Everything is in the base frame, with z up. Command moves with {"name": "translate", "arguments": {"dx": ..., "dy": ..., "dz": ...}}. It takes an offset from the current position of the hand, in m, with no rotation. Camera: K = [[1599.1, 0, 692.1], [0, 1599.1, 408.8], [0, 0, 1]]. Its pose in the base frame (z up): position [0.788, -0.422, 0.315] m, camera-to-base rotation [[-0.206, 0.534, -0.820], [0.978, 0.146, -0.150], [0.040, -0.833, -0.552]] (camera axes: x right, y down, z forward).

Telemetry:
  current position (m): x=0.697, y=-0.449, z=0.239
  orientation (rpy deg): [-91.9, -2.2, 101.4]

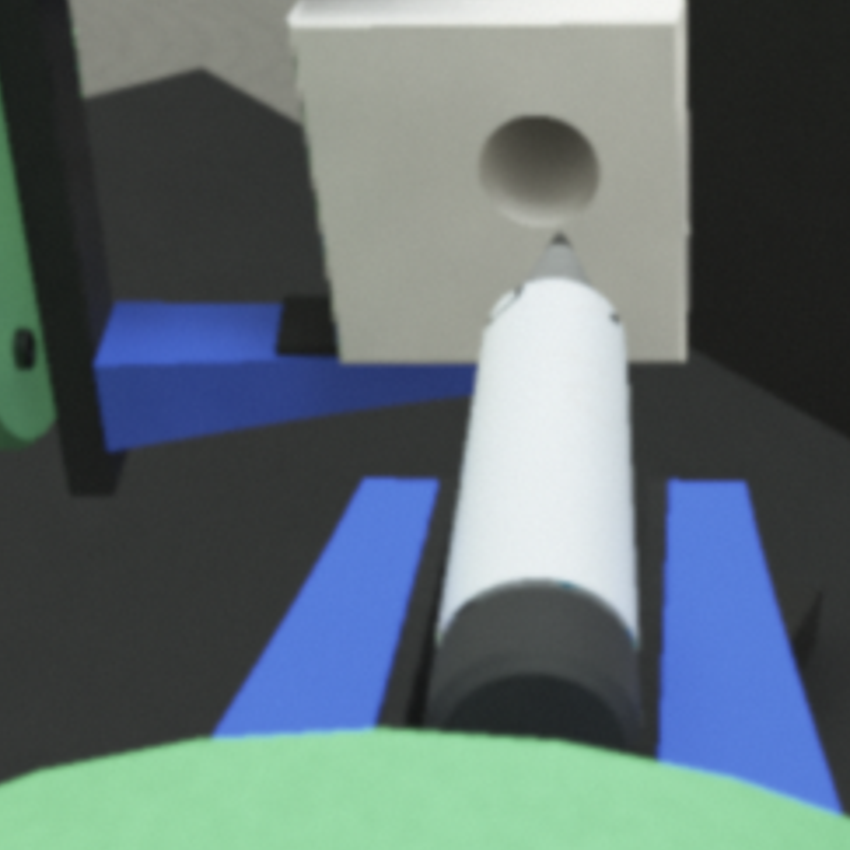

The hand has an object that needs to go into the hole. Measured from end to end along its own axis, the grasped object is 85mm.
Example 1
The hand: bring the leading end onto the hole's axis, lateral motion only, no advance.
{"name": "translate", "arguments": {"dx": 0.001, "dy": -0.004, "dz": 0.000}}

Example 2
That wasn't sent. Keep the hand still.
{"name": "translate", "arguments": {"dx": 0.000, "dy": 0.000, "dz": 0.000}}

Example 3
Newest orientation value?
[-91.9, -2.2, 101.4]
